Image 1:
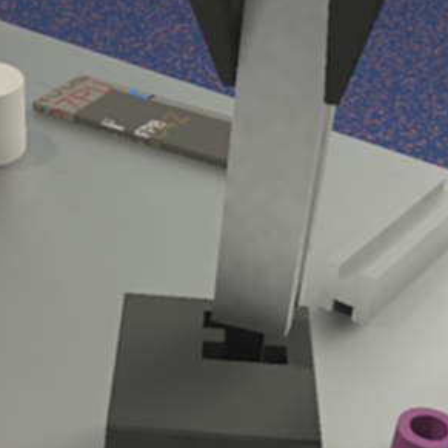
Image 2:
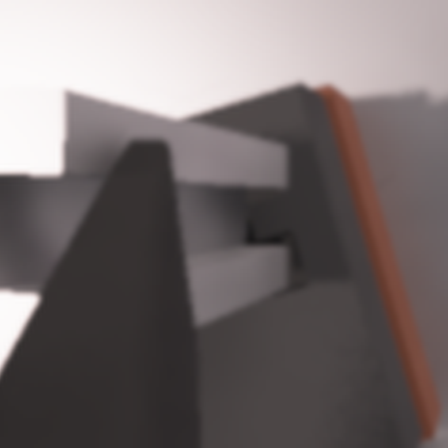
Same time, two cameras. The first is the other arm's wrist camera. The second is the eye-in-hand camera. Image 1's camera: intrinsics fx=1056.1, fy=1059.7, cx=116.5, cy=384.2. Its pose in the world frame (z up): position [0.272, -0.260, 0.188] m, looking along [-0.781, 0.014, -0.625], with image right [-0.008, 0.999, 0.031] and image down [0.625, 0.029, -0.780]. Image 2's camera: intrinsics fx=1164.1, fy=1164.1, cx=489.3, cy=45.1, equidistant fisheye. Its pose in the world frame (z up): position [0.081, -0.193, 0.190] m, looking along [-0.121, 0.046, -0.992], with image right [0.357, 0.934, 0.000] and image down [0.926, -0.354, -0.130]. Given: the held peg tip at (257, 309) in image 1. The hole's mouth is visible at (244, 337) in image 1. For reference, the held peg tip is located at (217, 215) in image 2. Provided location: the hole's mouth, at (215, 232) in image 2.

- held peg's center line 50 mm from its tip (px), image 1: (286, 102)
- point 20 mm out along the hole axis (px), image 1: (253, 263)
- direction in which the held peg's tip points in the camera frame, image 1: [-0.03, 0.78, 0.62]
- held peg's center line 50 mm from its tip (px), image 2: (74, 223)
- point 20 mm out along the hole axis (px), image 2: (173, 237)
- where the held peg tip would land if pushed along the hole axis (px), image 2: (229, 215)
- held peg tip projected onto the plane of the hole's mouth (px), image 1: (254, 333)

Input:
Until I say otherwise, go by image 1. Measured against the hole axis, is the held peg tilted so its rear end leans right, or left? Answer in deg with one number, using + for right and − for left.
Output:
0

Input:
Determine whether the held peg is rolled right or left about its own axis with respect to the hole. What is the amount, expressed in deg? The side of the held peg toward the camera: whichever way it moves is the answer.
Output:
left, 17°

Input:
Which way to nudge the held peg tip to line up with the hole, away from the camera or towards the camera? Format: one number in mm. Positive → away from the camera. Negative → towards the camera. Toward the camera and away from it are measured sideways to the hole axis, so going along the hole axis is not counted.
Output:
-1.9

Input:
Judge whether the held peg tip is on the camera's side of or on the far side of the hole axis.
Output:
far side
